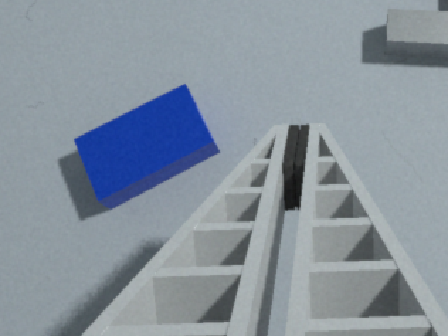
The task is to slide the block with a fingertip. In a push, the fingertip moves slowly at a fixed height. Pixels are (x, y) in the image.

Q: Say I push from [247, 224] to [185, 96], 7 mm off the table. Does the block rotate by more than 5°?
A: Yes
